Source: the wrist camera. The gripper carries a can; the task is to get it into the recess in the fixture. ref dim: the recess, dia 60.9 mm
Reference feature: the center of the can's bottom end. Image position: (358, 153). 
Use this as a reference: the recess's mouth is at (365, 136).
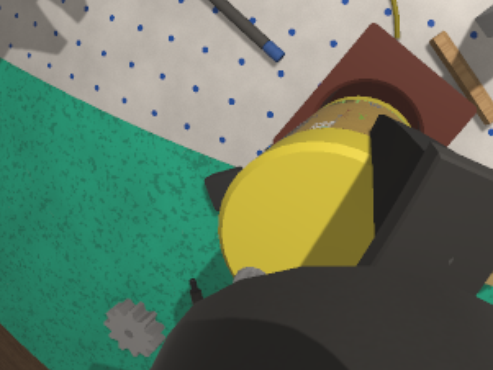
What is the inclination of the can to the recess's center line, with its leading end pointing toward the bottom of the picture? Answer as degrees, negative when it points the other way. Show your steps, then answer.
Leading end at (358, 153)
50 mm back along its center line: (345, 184)
If it were straight, that would be at (345, 184)
The difference has a component of 0.3 px toward the bottom of the picture
At about 2.5 px/mm, that's 0.3 / 2.5 = 0.1 mm
Its rear end leans asin(0.1 / 50) = 0° that way
So: 0
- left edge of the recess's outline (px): (311, 135)
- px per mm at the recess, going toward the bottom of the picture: 1.8
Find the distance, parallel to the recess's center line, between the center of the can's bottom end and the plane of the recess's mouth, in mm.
Hard to tell when looking along the axis: probably 14 to 40 mm. A look from the side would help.
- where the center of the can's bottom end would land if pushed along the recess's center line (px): (364, 139)
